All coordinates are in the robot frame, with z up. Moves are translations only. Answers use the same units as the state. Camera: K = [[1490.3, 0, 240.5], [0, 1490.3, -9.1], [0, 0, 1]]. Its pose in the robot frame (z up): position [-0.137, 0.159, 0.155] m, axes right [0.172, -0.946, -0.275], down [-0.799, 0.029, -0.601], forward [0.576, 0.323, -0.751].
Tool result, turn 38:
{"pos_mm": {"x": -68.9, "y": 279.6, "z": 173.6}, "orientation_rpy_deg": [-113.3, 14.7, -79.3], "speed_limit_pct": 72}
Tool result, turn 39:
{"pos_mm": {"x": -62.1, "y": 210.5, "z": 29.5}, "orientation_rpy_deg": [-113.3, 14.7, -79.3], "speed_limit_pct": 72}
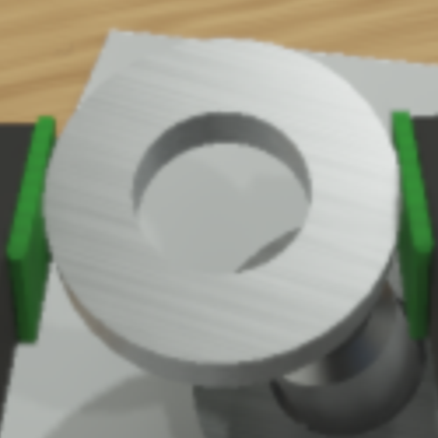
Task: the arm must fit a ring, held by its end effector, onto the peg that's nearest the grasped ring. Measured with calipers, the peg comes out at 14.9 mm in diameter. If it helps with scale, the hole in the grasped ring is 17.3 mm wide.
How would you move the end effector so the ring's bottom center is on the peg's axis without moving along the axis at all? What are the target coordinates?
{"x": -67.1, "y": 202.0, "z": 29.5}

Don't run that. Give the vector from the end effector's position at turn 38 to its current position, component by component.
{"x": 6.8, "y": -69.1, "z": -144.1}

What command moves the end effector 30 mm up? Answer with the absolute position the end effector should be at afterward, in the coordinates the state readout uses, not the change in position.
{"x": -62.1, "y": 210.5, "z": 59.5}
